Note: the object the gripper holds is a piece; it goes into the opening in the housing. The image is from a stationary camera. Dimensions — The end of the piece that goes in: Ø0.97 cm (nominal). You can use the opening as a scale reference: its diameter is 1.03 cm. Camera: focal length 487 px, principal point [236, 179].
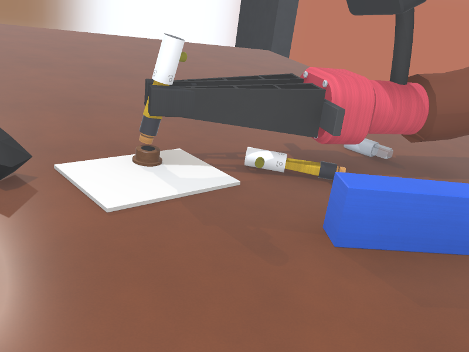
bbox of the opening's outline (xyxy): [140, 145, 155, 150]
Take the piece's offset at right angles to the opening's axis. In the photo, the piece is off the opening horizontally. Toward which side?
The left side
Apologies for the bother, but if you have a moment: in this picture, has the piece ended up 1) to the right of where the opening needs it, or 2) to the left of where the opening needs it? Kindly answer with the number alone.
2
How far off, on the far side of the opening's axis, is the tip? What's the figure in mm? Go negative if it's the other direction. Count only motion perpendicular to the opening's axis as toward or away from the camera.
6.1
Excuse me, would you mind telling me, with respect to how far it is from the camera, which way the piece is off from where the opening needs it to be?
Too far from the camera
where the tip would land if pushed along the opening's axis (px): [145, 145]
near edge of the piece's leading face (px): [145, 143]
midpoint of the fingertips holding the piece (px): [147, 96]
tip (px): [145, 141]
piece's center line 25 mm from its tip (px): [154, 108]
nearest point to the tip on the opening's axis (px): [148, 144]
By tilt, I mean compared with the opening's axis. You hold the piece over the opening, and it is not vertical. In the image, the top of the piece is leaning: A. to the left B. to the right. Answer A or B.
B
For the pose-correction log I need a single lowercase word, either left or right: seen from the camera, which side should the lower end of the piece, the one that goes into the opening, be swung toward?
right
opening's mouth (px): [148, 148]
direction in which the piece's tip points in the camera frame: [-0.31, 0.90, 0.32]
